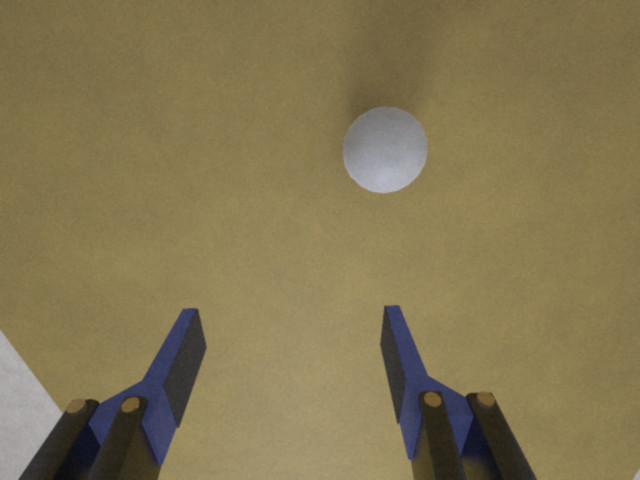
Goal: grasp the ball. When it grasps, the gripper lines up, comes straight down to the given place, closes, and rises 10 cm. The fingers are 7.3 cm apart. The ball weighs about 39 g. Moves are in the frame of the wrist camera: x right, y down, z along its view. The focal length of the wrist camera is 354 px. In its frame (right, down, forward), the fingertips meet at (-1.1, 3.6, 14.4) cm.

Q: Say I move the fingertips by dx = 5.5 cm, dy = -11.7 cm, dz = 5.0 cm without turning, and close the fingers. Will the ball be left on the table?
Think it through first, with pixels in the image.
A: Open fingertips: (333, 91) and (466, 90)
Their height above the table: 2.9 cm
Way in: clear.
The fingers overlap it by 0.5 cm from their tips.
They only catch its edge, so the first finger pushes it aside.
Answer: Yes

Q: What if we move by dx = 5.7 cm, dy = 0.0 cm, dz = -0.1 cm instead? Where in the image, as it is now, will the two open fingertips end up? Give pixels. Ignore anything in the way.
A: (343, 329) and (523, 326)

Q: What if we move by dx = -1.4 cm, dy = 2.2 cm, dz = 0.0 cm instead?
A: (167, 382) and (346, 379)

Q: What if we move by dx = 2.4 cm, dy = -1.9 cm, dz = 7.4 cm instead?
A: (281, 267) and (400, 266)

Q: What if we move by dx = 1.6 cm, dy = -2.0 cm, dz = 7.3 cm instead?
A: (268, 266) and (388, 264)
